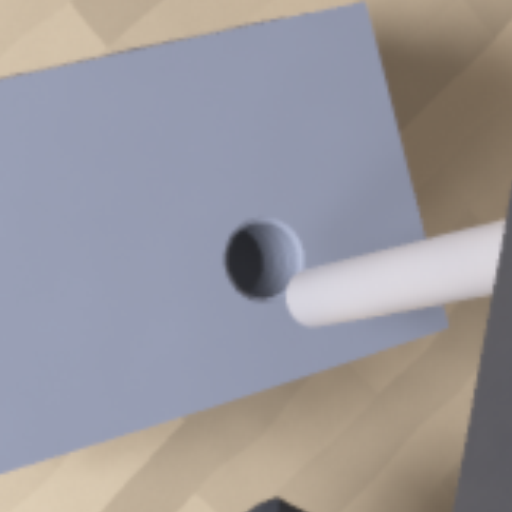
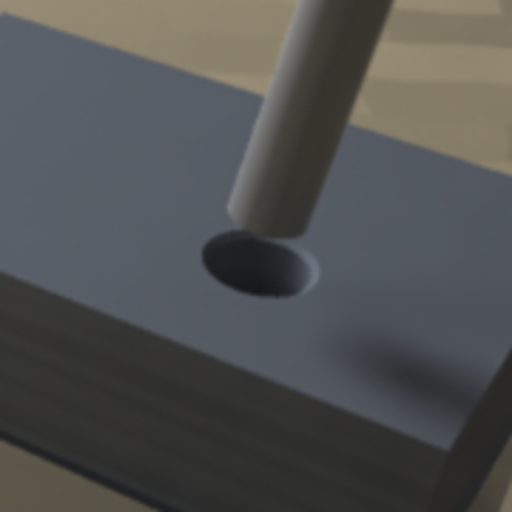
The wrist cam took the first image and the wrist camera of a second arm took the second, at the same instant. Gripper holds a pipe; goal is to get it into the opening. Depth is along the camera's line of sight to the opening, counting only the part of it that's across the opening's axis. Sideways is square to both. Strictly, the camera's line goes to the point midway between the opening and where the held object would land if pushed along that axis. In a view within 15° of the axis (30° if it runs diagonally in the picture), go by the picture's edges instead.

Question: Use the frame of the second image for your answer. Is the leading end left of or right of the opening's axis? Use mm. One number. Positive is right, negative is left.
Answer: -0.3
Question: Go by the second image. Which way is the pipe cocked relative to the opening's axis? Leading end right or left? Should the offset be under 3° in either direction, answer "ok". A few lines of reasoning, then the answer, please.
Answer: Leading end at (267, 216)
10 mm back along its center line: (302, 120)
If it were straight, that would be at (290, 120)
The difference has a component of 11.8 px right
At about 12.14 px/mm, that's 11.8 / 12.14 = 1.0 mm
Its back end leans asin(1.0 / 10) = 6° that way, so its leading end points left
Answer: left
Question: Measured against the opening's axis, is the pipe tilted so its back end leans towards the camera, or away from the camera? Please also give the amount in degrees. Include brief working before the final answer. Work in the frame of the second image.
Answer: Leading end at (267, 216)
10 mm back along its center line: (302, 120)
If it were straight, that would be at (290, 120)
The difference has a component of 3.2 px away from the camera
At about 5.9 px/mm, that's 3.2 / 5.9 = 0.5 mm
Its back end leans asin(0.5 / 10) = 3° that way, so its leading end points towards the camera
Answer: 3° away
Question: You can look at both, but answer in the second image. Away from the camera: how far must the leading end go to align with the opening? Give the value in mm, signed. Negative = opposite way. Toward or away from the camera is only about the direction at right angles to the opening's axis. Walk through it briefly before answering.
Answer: The second image: leading end at (267, 216), opening at (260, 262)
The first image: leading end at (312, 298), opening at (264, 259)
Let g be the gap along the axis, d the offset away from the second image's camera, and s the offset to the right in the second image
s ≈ -0.3 mm
In the second image it looks 4.2 mm out along the axis: 0.82 g + 0.57 d = 4.2
In the first image it looks 5.0 mm across the axis (down is positive): -0.89 d - 0.46 s = 5.0
Solving: g = 8.9 mm, d = -5.5 mm
Answer: 5.5
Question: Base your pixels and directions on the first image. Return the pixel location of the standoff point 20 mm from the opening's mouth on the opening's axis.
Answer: (332, 255)
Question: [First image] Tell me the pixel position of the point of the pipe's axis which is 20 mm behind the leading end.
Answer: (395, 280)
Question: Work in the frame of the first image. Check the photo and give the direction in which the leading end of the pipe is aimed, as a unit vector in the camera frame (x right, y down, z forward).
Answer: [-0.61, 0.24, 0.76]
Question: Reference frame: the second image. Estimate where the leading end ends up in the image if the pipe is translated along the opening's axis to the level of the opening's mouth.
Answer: (249, 294)
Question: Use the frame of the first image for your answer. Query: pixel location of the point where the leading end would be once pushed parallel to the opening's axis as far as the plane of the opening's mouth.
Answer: (283, 298)
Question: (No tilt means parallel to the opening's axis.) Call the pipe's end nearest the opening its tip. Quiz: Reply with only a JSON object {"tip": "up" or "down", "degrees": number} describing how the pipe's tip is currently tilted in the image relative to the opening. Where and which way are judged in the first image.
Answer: {"tip": "down", "degrees": 5}
